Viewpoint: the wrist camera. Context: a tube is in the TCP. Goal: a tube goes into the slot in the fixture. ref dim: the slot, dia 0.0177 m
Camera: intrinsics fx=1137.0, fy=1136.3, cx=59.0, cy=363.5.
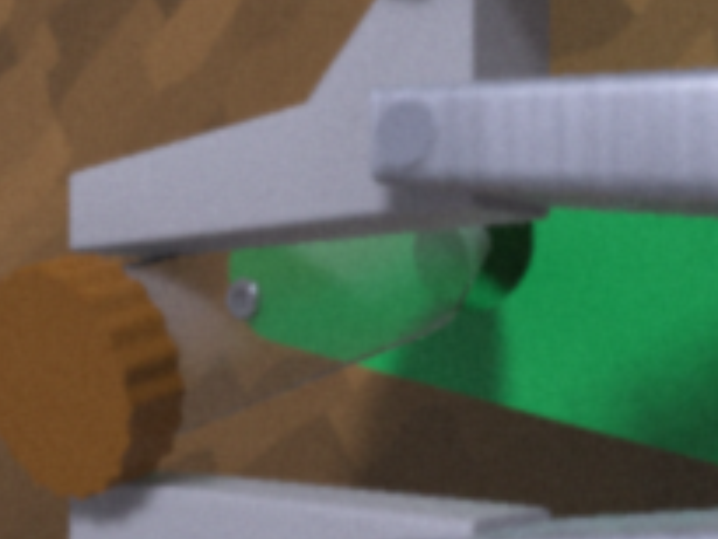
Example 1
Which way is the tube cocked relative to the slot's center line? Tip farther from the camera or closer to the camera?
farther

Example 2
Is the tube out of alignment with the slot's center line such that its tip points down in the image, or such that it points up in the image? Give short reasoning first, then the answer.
Tip at [474, 241]
50 mm back along its center line: [203, 332]
If it were straight, that would be at [180, 209]
The difference has a component of 119.3 px down in the image
At about 10.02 px/mm, that's 119.3 / 10.02 = 11.9 mm
Its tail end leans asin(11.9 / 50) = 14° that way, so its tip points up in the image
Final answer: up

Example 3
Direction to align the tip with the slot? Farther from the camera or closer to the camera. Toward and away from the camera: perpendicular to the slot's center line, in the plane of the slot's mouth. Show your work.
Tip at [474, 241], slot at [471, 243]
Gap along the axis ≈ 2.0 mm
Pushed straight in, it lands at [484, 242]
Its miss has a component of 12.5 px closer to the camera
Scale that way ≈ 6.87 px/mm
Offset = 12.5 / 6.87 = 1.8 mm
Final answer: farther

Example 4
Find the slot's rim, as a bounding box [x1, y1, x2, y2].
[413, 174, 534, 311]

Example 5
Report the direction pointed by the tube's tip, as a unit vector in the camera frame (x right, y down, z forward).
[0.76, -0.25, 0.60]

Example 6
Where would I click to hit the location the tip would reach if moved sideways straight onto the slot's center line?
[461, 242]
